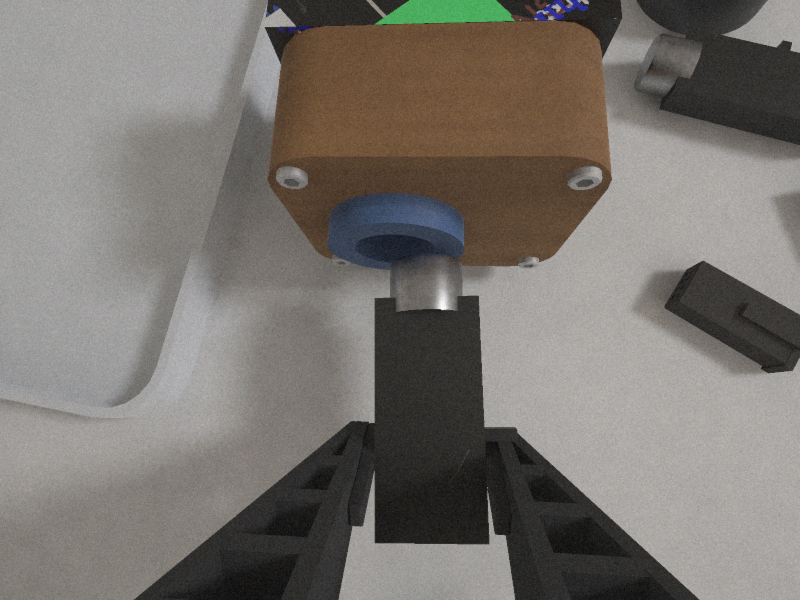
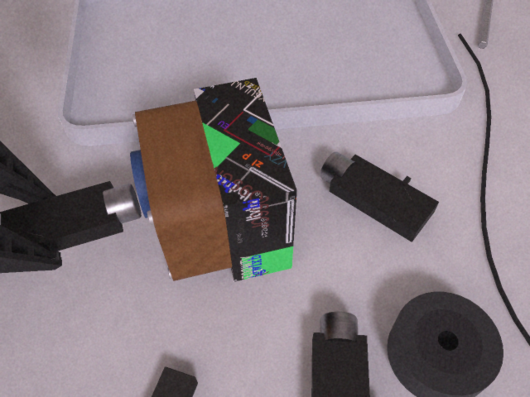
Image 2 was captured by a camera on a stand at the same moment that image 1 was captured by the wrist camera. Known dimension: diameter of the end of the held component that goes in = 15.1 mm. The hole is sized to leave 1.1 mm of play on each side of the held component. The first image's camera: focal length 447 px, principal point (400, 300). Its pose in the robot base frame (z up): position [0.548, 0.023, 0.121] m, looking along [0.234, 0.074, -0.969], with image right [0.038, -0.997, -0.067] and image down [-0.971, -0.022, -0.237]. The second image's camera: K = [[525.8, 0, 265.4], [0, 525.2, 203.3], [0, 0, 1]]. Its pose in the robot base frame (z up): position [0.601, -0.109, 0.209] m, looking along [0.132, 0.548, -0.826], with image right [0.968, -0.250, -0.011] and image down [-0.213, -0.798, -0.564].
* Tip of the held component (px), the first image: (425, 263)
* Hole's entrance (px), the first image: (395, 249)
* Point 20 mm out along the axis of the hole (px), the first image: (391, 344)
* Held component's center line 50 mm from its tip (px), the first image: (431, 516)
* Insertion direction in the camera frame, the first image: [0.04, -0.97, 0.23]
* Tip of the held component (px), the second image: (135, 200)
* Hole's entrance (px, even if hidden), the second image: (138, 185)
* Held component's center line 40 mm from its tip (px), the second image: (39, 228)
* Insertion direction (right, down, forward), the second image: [0.97, -0.21, 0.13]
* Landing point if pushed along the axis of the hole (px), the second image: (141, 199)
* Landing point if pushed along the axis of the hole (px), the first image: (425, 253)
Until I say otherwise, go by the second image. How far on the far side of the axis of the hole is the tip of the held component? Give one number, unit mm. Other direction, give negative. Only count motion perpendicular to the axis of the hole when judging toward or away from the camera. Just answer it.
-2.5
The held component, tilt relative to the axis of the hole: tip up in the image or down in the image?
Up
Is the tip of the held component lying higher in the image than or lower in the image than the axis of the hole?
Lower
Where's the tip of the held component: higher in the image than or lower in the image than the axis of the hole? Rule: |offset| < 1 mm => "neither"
Lower
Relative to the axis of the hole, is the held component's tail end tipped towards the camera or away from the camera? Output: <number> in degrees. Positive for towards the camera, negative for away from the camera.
-1
